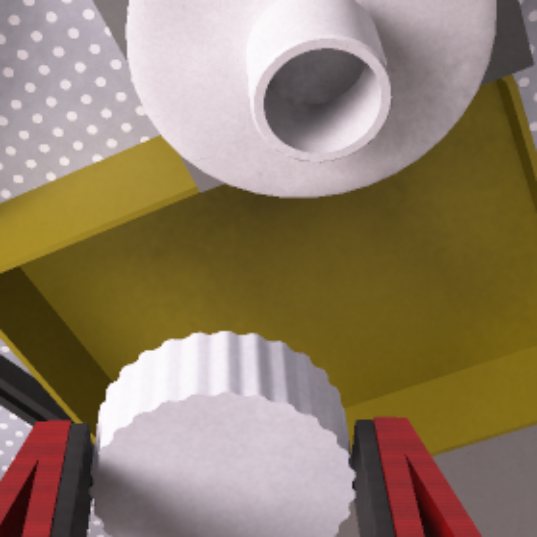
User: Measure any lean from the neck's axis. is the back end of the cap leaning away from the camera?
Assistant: no

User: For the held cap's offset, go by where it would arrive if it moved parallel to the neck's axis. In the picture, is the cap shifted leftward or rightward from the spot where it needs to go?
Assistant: It's shifted leftward.

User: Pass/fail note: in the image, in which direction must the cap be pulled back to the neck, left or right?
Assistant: Right

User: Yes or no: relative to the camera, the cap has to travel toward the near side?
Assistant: Yes

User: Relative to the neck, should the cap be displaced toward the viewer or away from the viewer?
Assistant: Toward the viewer

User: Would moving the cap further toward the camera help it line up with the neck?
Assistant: Yes
